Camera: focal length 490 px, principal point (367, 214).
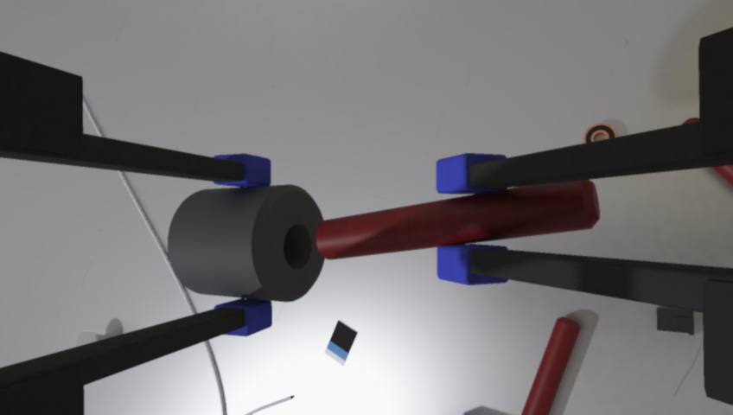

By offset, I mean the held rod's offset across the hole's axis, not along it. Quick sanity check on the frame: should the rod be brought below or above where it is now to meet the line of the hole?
Below
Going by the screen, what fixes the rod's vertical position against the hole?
Bring it lower
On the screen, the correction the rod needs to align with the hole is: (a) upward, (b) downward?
(b) downward
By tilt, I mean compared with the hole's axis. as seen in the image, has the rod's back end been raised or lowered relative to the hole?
it's been raised.
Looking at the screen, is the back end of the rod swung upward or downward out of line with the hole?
upward
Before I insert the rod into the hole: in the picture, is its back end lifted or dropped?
Lifted
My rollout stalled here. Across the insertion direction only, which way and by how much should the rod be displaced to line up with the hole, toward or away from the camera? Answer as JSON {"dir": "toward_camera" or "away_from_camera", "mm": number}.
{"dir": "away_from_camera", "mm": 1.0}
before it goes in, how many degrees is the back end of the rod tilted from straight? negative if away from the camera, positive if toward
+2.3°
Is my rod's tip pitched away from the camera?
Yes.
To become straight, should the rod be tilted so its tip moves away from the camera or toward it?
It should be tilted so its tip moves toward the camera.
